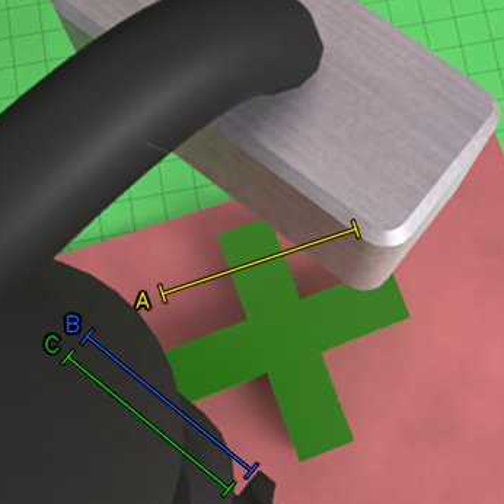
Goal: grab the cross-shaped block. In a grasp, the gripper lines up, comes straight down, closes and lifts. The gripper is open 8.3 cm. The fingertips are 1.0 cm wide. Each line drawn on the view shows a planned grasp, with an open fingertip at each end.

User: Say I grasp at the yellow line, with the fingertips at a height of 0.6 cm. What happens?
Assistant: It's held firmly, and lifts cleanly.
